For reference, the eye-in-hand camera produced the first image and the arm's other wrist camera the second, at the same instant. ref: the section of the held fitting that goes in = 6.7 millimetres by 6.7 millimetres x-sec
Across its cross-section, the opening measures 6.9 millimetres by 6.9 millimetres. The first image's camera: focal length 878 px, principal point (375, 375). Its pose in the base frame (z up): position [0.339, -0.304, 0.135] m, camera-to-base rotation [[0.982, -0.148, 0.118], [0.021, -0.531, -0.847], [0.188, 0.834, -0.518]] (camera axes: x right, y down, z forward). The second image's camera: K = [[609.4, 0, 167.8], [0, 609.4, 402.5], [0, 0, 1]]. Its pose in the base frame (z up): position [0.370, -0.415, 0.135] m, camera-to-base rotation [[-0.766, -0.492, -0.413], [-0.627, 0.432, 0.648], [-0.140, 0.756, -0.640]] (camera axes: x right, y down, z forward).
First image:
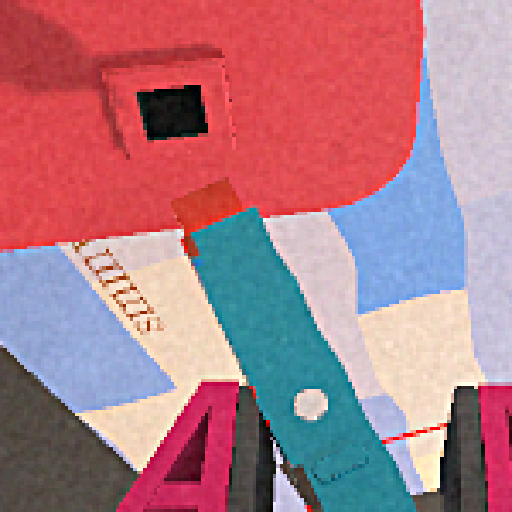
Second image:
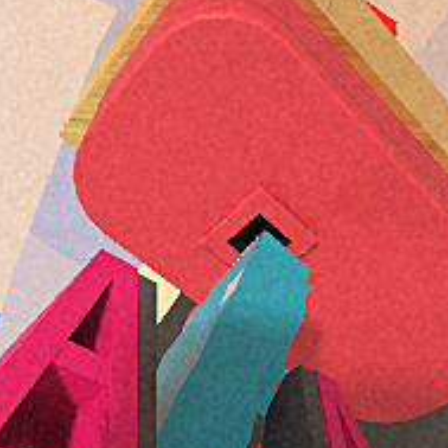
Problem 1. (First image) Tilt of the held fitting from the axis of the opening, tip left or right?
left

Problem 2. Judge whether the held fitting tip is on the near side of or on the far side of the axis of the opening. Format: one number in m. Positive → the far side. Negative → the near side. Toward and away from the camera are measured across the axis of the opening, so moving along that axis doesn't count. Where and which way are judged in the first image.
+0.0038

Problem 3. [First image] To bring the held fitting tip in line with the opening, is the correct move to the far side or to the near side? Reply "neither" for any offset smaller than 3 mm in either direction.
near side

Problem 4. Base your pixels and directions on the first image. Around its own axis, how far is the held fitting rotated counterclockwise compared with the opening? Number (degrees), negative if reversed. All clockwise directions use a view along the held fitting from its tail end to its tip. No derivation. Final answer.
+7

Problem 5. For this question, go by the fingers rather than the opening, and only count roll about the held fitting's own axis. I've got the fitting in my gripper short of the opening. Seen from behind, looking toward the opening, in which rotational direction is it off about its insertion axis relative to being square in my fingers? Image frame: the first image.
Counter-clockwise

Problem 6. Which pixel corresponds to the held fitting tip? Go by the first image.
(205, 208)

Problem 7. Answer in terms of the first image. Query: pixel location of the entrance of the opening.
(173, 113)

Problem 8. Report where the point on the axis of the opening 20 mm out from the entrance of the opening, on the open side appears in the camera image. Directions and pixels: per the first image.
(186, 247)

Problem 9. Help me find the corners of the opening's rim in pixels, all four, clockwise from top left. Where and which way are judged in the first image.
(135, 92), (199, 85), (208, 133), (148, 140)

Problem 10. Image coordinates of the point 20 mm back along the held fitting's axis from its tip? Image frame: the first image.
(274, 344)

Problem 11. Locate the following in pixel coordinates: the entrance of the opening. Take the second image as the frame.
(259, 242)

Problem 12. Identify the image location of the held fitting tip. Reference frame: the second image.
(265, 264)

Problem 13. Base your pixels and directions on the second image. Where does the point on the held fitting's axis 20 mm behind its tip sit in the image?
(227, 340)

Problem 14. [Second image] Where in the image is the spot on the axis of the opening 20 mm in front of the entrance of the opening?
(252, 330)

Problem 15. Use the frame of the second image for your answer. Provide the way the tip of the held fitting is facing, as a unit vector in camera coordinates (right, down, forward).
[0.33, -0.60, 0.73]

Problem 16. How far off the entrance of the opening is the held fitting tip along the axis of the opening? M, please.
0.0113 m

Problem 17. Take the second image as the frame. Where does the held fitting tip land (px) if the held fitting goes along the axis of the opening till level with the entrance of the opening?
(268, 217)

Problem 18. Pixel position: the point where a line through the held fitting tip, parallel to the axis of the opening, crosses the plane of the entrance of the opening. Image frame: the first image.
(197, 137)

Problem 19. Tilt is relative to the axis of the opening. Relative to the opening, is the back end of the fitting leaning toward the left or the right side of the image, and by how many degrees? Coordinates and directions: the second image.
Toward the left side, 10 degrees

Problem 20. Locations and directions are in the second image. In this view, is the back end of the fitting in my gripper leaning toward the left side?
Yes
